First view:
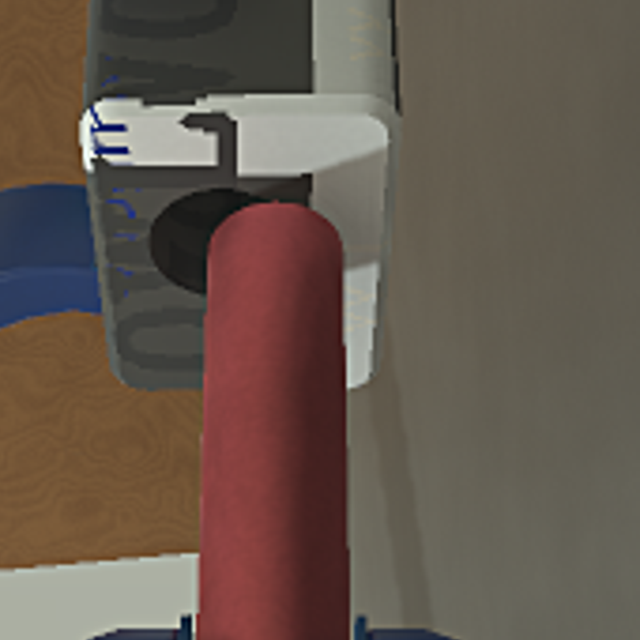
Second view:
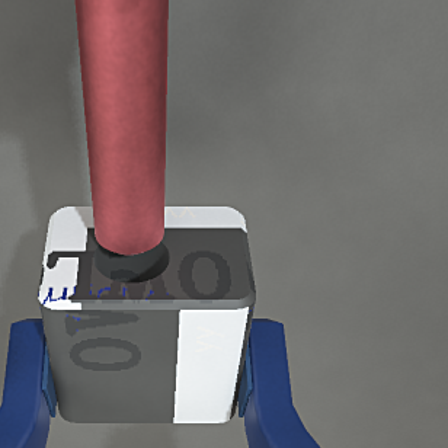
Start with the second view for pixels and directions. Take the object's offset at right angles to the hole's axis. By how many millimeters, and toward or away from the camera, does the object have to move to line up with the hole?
4.7 mm toward the camera.
